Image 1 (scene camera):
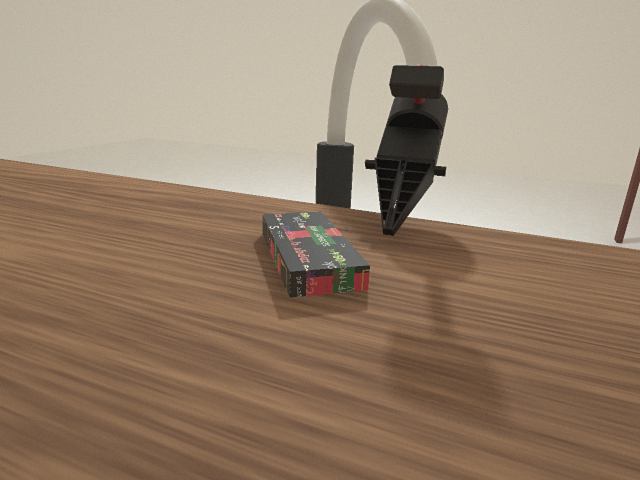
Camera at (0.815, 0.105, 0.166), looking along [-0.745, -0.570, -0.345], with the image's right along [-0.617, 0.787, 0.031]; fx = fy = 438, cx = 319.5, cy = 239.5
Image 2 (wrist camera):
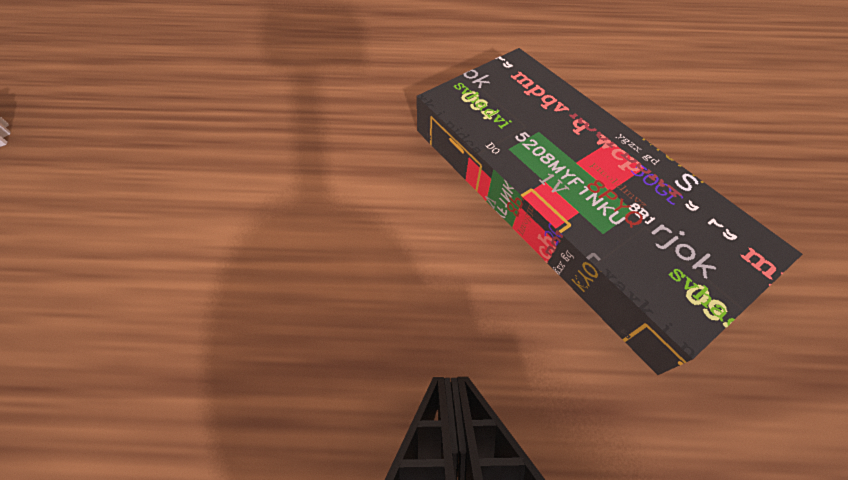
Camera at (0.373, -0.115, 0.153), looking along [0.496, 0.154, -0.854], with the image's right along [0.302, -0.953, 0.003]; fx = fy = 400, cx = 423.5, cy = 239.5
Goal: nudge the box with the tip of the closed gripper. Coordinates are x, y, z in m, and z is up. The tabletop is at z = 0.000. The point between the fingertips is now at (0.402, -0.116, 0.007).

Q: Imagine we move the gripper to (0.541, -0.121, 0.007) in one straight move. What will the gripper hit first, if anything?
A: The box
